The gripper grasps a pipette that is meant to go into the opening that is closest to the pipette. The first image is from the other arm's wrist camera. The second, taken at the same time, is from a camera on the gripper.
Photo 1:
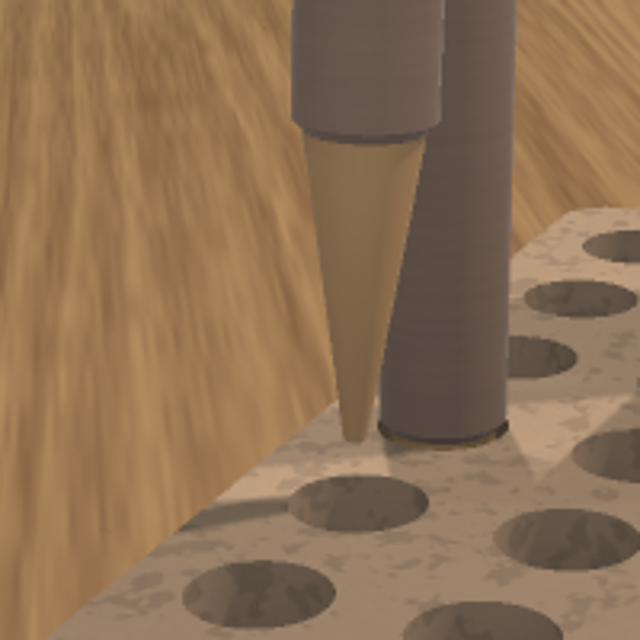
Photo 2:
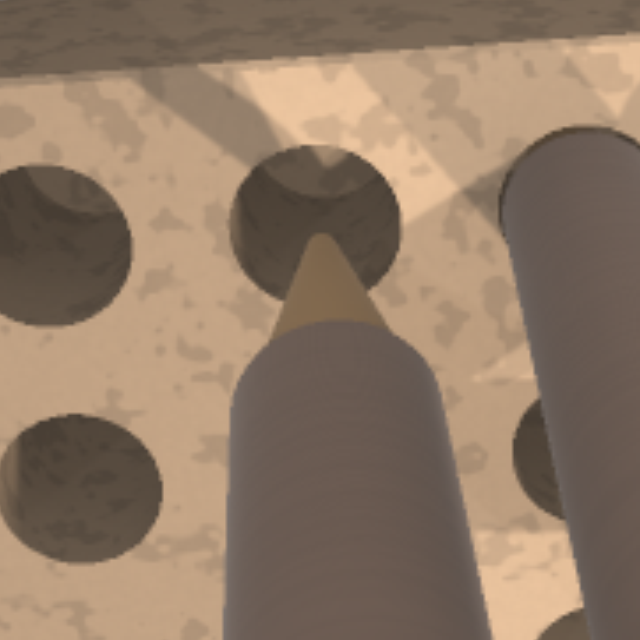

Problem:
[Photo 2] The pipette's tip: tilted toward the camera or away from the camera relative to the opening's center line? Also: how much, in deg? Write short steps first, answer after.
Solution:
Tip at [321, 247]
30 mm back along its center line: [338, 435]
If it were straight, that would be at [310, 426]
The difference has a component of 7.5 px away from the camera
At about 16.23 px/mm, that's 7.5 / 16.23 = 0.5 mm
Its rear end leans asin(0.5 / 30) = 1° that way, so its tip points toward the camera
Answer: Toward, 1°
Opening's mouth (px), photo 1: [357, 502]
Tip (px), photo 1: [355, 438]
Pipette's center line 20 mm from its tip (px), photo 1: [361, 212]
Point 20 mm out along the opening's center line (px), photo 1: [355, 285]
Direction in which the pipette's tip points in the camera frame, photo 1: [-0.02, 0.87, 0.50]
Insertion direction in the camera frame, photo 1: [0.02, 0.85, 0.53]
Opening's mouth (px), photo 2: [315, 227]
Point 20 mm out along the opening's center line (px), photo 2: [308, 329]
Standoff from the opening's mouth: 5.8 mm
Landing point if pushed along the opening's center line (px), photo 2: [323, 220]
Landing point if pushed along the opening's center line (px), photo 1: [355, 499]
